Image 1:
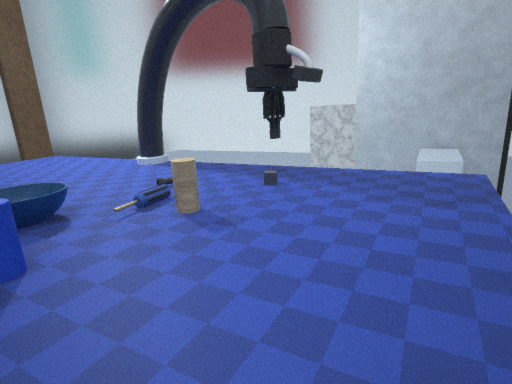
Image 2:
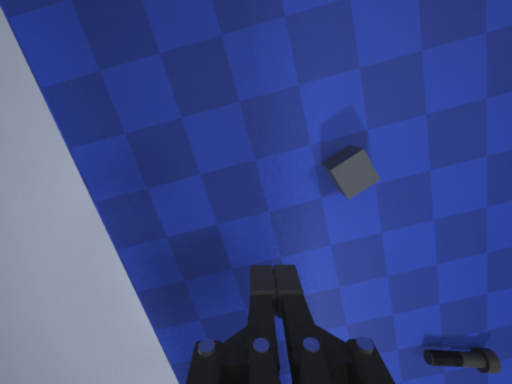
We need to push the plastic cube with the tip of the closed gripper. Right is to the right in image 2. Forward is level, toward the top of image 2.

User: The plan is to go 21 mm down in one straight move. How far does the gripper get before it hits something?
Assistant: All the way
